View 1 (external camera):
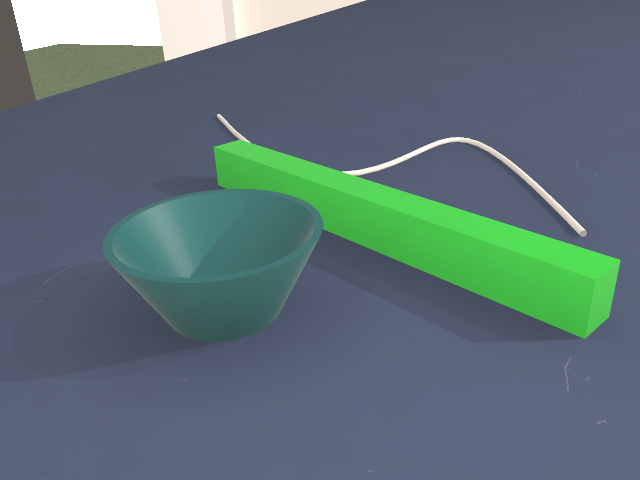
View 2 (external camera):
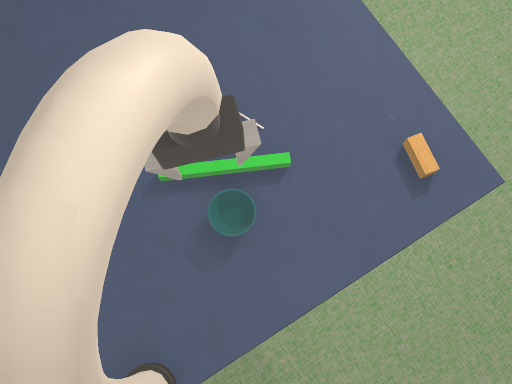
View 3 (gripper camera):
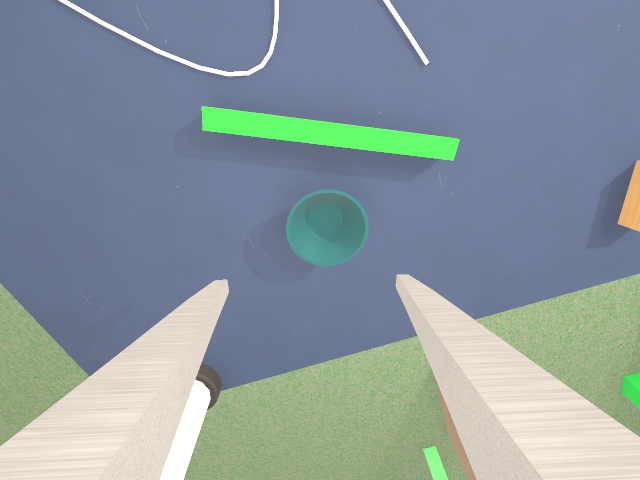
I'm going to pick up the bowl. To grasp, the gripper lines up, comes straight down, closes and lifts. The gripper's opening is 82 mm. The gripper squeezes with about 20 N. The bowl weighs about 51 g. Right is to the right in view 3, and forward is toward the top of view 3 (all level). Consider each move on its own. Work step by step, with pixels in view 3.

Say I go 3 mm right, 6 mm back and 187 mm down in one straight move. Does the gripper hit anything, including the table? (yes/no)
Path of the gripper's tip: (312, 282) to (313, 195)
Height above the table: 190 mm to 4 mm
After 154 mm, a finger hits the bowl at (357, 204).
Answer: yes

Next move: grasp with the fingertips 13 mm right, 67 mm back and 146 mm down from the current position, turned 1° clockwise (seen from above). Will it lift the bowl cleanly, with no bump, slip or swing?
Open fingertips: (284, 261) and (362, 260)
Their height above the table: 44 mm
Way in: clear.
Between the pads: nothing. They close 7 mm short of it.
Answer: No
